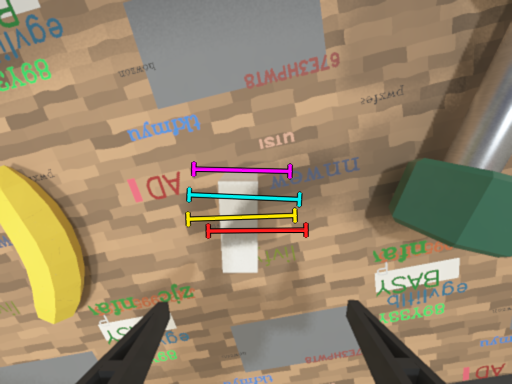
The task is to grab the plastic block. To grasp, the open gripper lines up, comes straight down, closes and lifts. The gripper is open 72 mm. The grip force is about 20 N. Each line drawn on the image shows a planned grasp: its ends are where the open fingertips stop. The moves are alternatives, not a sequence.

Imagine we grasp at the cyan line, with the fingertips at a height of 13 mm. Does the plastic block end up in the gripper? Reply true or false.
true

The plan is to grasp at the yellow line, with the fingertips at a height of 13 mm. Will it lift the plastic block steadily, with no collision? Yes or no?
Yes
